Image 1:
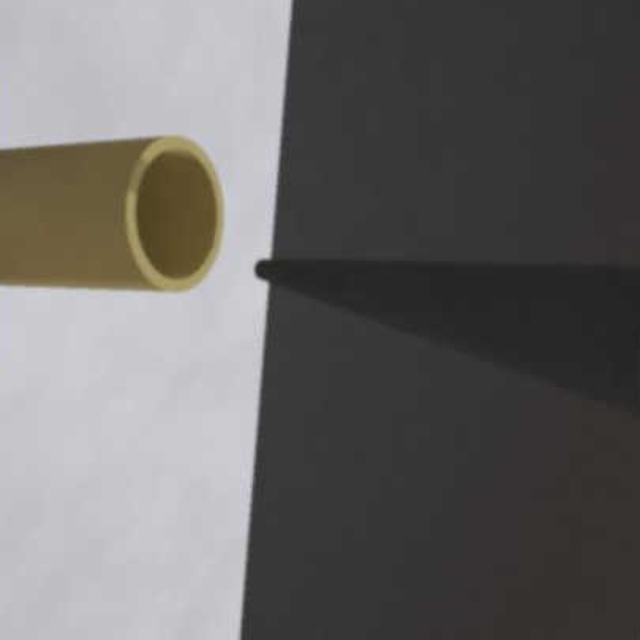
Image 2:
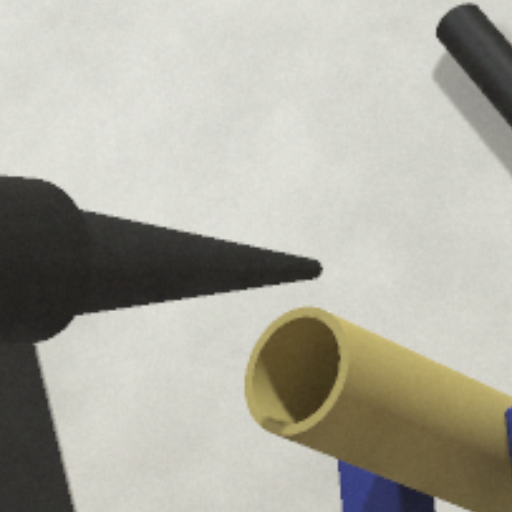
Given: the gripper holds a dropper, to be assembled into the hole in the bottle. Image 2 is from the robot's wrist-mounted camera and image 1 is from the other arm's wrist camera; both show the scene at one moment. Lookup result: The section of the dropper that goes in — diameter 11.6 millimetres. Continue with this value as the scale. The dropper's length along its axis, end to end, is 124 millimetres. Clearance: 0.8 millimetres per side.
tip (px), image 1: (262, 269)
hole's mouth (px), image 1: (178, 214)
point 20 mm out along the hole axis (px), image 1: (357, 210)
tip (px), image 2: (313, 269)
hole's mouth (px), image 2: (295, 370)
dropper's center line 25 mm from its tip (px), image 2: (186, 265)
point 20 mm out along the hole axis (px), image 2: (175, 319)
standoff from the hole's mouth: 3 mm
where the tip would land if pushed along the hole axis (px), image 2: (331, 277)
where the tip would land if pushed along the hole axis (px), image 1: (237, 268)
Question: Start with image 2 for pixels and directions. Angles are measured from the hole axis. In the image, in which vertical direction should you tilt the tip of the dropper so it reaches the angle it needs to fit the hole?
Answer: Down
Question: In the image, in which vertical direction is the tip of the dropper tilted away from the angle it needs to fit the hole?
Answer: Up
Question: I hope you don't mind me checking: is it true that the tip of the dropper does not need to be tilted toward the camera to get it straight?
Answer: No
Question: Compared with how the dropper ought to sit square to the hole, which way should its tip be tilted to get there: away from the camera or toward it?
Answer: Toward it
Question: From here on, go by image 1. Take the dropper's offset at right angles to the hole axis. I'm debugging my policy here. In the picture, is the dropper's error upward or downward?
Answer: Downward
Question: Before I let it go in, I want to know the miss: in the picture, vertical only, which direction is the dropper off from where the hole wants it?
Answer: Down
